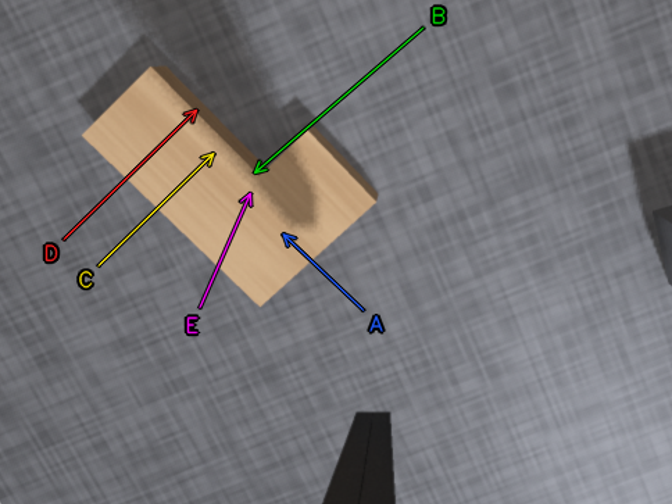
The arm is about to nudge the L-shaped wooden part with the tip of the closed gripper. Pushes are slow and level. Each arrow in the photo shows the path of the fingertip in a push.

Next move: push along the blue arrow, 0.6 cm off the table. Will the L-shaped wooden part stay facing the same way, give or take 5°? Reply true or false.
true
